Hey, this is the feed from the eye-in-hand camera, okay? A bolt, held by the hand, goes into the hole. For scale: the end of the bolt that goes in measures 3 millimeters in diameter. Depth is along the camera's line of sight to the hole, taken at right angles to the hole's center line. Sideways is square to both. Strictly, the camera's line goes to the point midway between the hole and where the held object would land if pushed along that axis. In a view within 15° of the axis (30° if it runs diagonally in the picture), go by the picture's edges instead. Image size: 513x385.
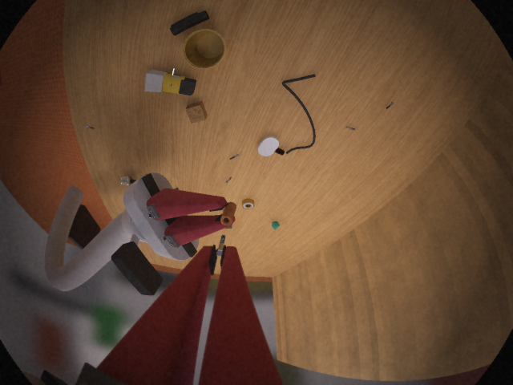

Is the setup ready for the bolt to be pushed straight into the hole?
Not yet. Tilt the bolt's tail end 3.2° to the left and 4.3° further from the camera, pivoting on its tip. Move the bolt 2.0 mm to the left and 1.2 mm further from the camera. Then slide it straight in.
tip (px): (223, 236)
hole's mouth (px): (226, 220)
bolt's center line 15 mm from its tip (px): (220, 250)
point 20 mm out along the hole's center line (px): (220, 236)
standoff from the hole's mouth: 20.1 mm
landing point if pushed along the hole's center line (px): (228, 220)
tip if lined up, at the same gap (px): (220, 236)
